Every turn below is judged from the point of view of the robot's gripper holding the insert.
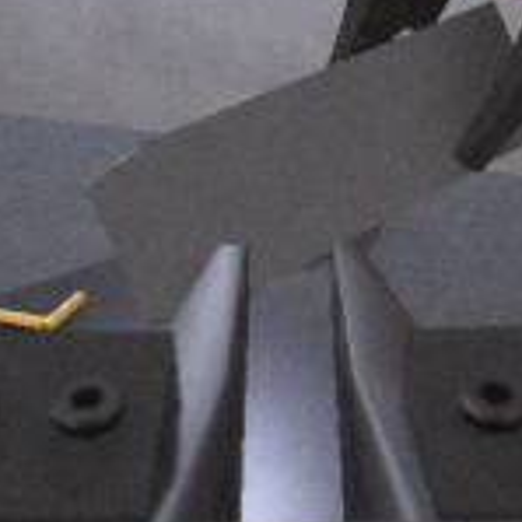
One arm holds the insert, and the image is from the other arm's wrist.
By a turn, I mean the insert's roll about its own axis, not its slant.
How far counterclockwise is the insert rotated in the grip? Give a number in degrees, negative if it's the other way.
-30
